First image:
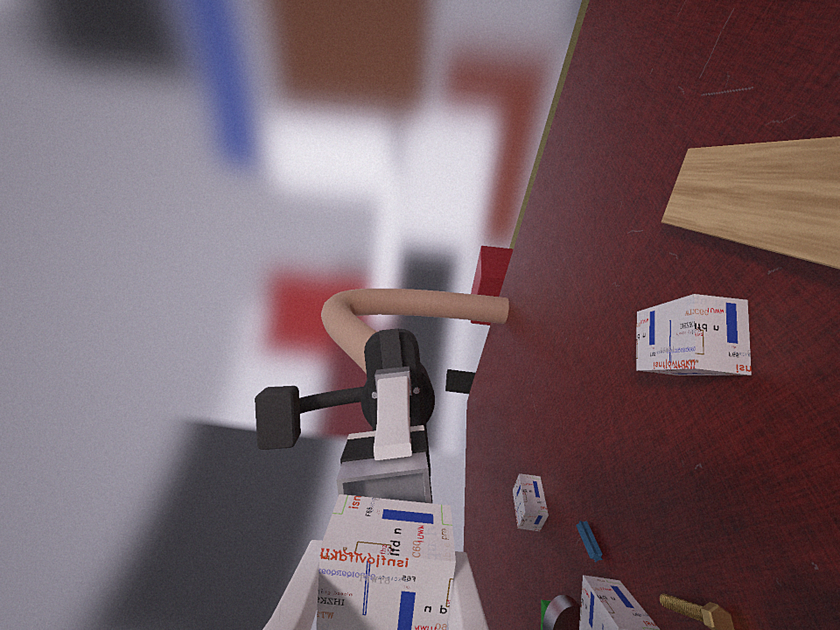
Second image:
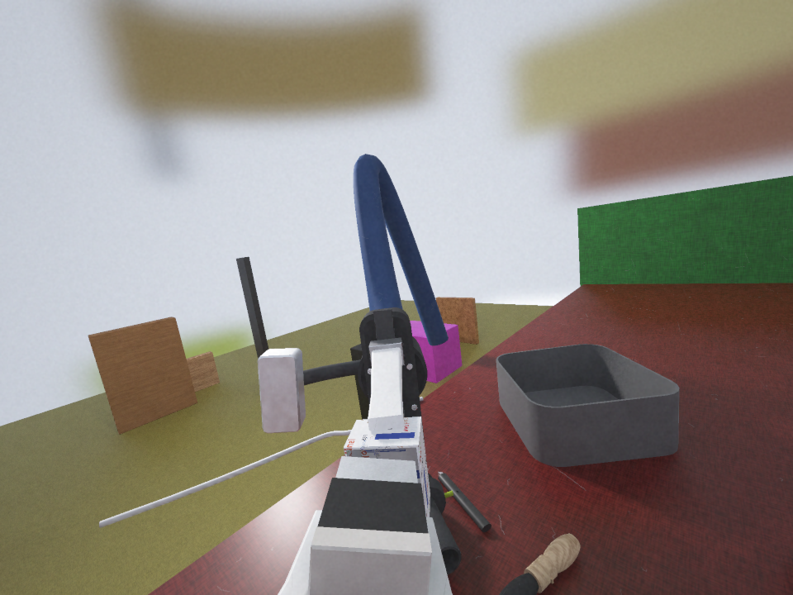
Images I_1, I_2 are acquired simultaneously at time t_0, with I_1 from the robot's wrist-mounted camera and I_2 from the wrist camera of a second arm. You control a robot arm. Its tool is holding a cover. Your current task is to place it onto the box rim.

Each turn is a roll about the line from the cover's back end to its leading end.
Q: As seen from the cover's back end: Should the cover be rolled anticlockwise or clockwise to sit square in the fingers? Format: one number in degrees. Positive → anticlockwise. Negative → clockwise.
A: 0
